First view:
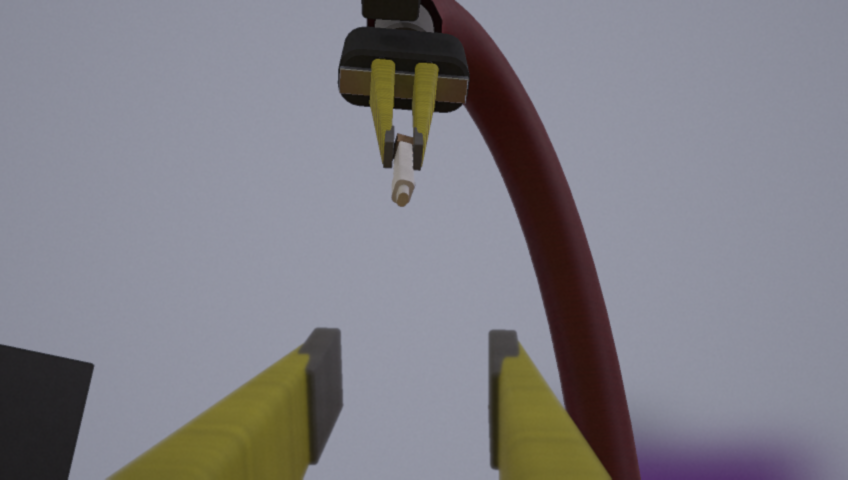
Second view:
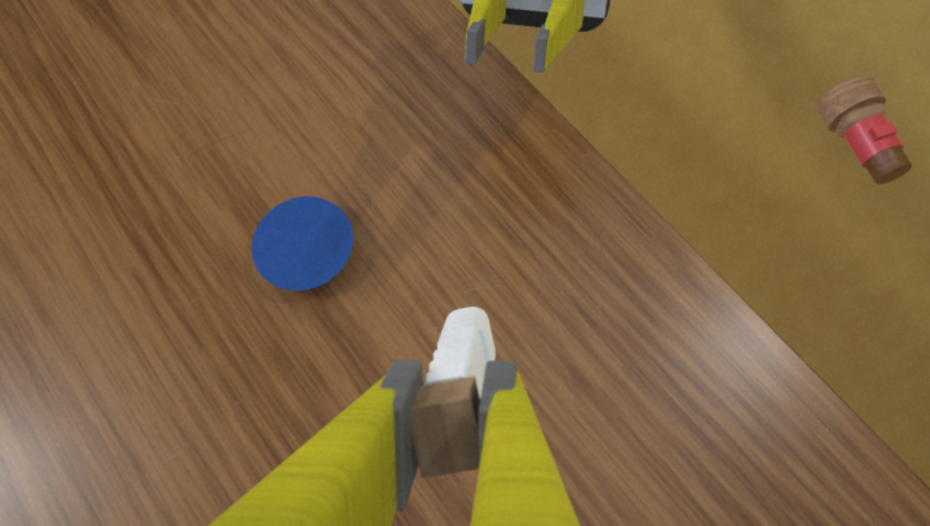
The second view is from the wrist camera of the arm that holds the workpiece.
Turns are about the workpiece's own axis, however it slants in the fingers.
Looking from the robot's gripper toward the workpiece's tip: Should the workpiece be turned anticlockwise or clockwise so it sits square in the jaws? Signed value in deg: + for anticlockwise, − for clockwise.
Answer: -11
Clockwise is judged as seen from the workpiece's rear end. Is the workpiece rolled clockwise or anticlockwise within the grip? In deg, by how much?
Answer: 11 degrees anticlockwise
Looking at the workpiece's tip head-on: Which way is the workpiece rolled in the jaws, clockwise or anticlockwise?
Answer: clockwise
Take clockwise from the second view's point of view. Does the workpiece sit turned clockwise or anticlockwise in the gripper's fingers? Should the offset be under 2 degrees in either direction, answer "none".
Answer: anticlockwise
